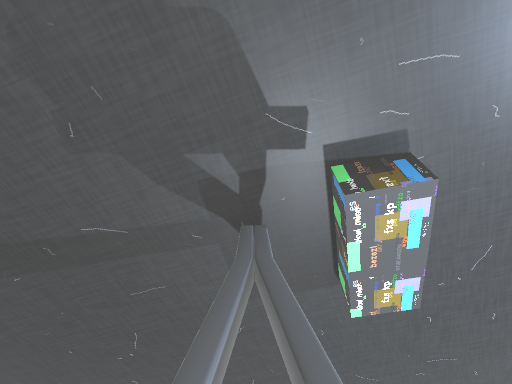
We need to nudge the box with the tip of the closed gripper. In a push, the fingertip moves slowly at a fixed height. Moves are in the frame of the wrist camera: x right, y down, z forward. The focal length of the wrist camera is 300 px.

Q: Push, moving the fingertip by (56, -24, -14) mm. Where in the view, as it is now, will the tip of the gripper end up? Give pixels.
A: (366, 194)

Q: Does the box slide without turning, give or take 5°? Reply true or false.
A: false

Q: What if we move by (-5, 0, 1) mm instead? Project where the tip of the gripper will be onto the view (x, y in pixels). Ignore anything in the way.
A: (244, 237)
